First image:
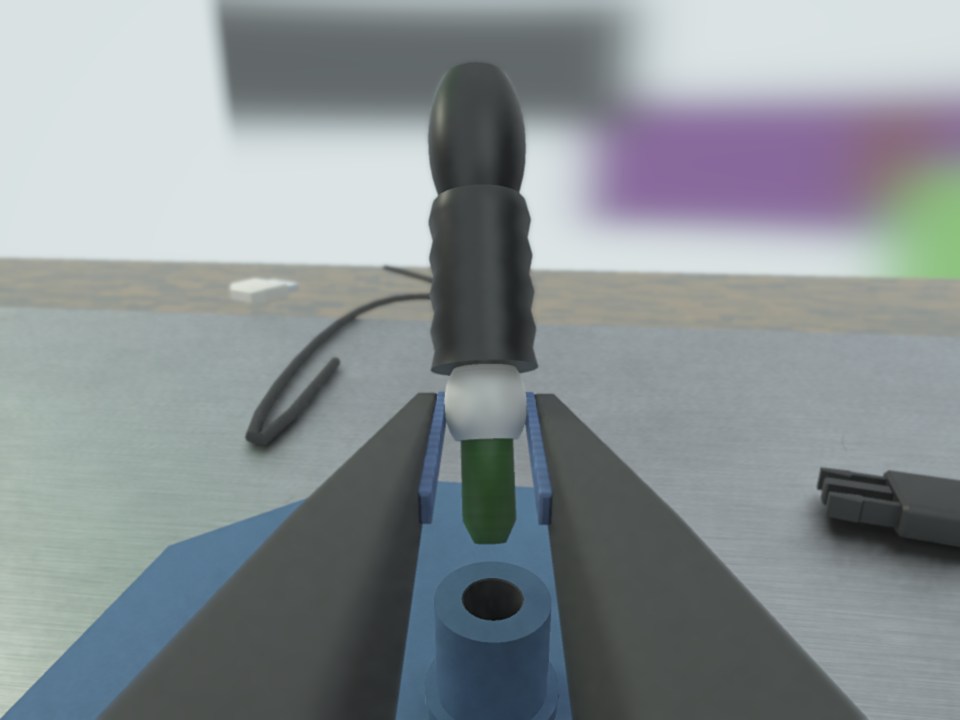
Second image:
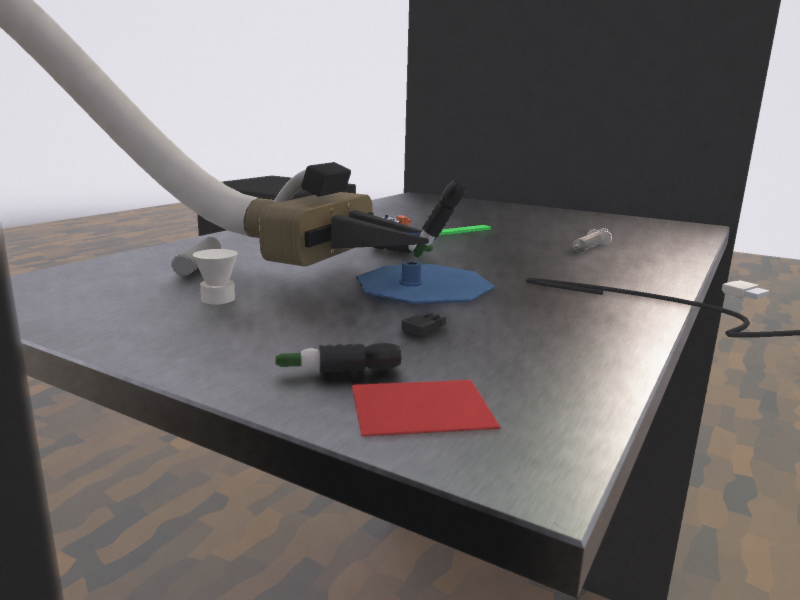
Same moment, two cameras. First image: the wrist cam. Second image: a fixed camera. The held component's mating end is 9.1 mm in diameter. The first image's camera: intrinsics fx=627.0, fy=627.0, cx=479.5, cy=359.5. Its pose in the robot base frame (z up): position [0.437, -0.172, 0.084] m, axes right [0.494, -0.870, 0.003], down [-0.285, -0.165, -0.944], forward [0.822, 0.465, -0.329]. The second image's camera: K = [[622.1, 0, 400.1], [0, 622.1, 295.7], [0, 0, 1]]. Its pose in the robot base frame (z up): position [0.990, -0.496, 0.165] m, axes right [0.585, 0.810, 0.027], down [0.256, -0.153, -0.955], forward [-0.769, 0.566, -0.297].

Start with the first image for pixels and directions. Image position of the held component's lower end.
[490, 542]

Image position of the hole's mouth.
[492, 598]

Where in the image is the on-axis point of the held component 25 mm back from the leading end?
[485, 393]

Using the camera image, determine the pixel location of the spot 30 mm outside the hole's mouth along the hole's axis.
[494, 433]

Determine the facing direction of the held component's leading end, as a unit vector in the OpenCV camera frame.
[0.03, 0.98, -0.17]

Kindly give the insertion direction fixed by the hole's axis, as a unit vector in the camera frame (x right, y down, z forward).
[0.00, 0.94, 0.33]

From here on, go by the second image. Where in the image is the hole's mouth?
[411, 263]

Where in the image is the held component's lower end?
[415, 255]

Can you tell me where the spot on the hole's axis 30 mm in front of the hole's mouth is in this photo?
[412, 233]

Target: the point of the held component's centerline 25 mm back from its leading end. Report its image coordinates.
[428, 235]

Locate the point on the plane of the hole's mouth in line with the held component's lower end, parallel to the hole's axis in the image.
[415, 263]

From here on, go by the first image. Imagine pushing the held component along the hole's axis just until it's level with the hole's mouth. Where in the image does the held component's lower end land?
[489, 583]

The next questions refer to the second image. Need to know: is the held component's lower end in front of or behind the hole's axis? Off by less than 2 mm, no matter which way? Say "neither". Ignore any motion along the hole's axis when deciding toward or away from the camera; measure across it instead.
neither

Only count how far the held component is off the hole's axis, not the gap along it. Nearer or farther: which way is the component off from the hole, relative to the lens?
Nearer

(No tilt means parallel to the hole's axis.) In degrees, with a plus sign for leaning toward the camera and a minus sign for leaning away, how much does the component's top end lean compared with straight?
+10°

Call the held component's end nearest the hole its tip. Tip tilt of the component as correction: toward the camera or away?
As correction, the tip should be tilted 10° toward the camera.

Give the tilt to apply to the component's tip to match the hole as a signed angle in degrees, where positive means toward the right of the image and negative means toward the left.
+27°

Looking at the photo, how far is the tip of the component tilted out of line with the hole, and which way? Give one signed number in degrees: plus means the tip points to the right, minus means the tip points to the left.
-27°
